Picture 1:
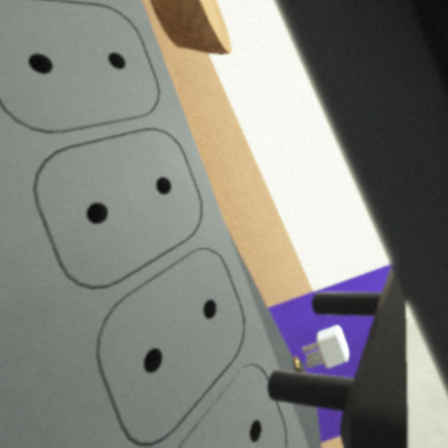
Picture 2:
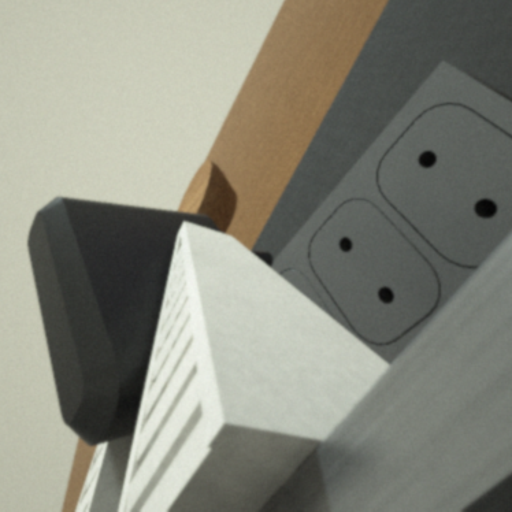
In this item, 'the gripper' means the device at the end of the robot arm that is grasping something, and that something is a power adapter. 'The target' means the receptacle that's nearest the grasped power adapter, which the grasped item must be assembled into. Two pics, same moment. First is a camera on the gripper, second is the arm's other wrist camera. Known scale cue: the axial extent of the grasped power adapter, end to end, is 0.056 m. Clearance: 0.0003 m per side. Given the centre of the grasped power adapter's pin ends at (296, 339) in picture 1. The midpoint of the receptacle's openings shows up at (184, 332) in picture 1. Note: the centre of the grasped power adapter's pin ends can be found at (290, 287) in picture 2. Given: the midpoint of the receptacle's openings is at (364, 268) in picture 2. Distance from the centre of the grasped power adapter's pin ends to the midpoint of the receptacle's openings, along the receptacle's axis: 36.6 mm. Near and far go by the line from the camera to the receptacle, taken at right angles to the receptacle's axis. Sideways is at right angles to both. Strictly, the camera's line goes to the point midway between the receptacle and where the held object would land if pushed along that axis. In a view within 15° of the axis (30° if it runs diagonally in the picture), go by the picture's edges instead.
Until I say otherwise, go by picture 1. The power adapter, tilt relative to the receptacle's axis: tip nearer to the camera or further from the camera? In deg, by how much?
3° nearer
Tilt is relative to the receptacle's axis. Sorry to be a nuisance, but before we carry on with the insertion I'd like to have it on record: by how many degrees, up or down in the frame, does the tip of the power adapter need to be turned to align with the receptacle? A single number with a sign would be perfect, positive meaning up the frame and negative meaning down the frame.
-3°
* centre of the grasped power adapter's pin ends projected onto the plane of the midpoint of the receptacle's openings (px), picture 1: (173, 341)
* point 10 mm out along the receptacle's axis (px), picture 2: (345, 270)
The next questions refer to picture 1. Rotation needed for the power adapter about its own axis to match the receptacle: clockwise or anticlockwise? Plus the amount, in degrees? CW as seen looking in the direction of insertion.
8° clockwise
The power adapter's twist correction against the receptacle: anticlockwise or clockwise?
The twist correction is clockwise.
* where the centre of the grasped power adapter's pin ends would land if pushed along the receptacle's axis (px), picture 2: (372, 278)
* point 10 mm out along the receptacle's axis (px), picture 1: (212, 331)
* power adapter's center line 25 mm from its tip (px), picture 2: (211, 290)
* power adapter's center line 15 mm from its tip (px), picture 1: (368, 344)
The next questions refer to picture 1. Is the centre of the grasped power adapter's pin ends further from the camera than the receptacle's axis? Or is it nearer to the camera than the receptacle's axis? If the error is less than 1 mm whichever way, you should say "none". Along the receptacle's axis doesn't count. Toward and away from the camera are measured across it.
nearer
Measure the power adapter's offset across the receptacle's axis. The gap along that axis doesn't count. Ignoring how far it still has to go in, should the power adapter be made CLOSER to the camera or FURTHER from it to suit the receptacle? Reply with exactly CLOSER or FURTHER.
FURTHER
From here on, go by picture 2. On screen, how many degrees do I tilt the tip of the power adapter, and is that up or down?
3°, up
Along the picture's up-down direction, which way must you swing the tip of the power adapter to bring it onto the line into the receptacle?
Upward
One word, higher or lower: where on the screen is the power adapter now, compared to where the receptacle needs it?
lower
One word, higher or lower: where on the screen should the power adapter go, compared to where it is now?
higher
